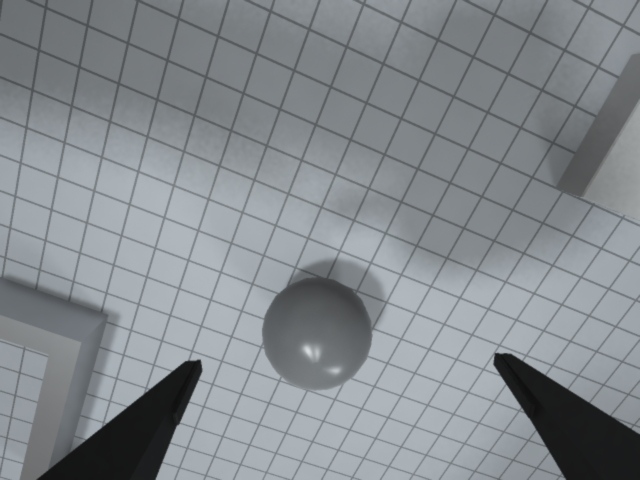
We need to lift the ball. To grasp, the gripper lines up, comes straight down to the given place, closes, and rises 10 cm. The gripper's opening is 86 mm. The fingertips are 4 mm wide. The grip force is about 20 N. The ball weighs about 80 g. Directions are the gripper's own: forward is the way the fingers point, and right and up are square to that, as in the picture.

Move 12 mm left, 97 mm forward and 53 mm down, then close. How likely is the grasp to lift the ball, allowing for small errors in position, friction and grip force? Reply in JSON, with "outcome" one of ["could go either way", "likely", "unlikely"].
{"outcome": "likely"}

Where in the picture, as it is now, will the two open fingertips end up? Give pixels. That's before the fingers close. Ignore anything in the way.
(241, 335) and (391, 332)

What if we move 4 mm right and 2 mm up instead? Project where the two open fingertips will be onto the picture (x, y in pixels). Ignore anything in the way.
(215, 359) and (508, 352)

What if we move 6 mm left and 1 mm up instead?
(181, 362) and (473, 356)
